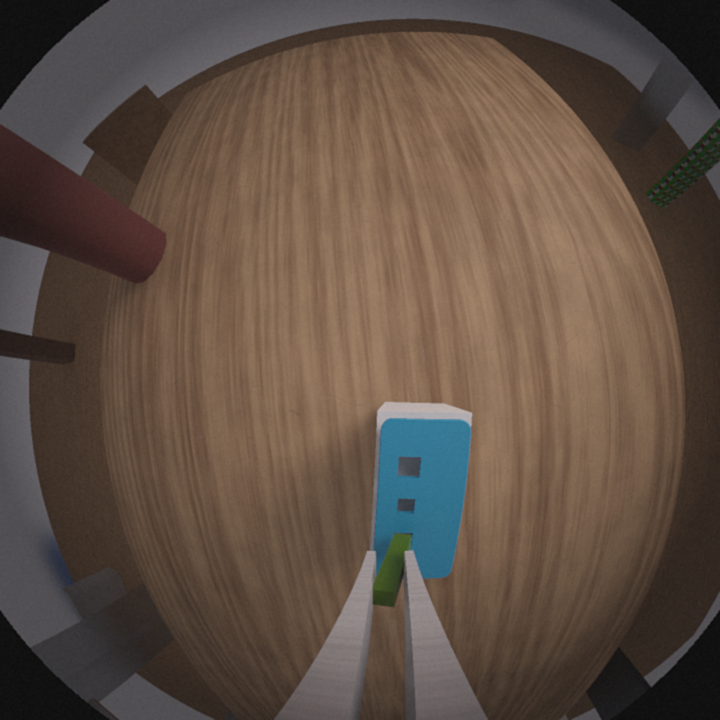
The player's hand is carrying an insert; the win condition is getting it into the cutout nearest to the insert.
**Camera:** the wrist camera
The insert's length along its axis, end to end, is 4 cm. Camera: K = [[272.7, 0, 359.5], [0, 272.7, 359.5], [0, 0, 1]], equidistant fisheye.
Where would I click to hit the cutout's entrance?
(402, 540)
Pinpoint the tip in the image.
(402, 541)
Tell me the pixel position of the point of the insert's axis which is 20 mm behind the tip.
(394, 566)
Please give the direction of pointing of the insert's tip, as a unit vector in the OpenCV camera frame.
[0.29, 0.09, 0.95]
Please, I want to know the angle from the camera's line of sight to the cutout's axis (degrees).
32
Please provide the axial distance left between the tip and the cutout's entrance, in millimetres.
4.5
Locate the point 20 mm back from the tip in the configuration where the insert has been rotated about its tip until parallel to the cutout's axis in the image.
(402, 566)
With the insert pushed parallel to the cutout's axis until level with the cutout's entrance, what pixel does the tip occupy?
(402, 536)
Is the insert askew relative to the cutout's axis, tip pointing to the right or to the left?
Right
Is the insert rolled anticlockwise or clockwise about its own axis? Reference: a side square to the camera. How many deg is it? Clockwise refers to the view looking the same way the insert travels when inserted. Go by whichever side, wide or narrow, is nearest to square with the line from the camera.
13 degrees anticlockwise
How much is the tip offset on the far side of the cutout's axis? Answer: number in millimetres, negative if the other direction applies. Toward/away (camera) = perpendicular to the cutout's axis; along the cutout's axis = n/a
-2.6
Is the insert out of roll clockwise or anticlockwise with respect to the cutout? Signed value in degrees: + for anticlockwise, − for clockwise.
+4
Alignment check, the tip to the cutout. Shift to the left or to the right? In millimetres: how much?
0.0 mm
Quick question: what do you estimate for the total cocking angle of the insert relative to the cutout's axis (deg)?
9
